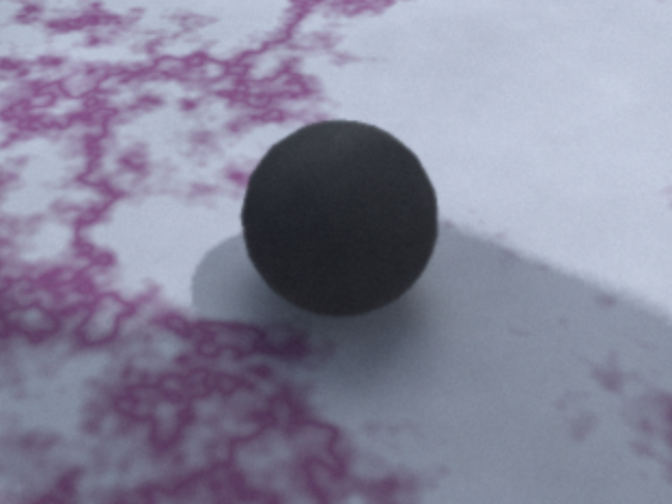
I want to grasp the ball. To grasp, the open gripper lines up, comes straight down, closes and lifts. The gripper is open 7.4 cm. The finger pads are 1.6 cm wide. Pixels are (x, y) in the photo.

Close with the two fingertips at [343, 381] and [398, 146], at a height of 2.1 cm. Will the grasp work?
Yes.
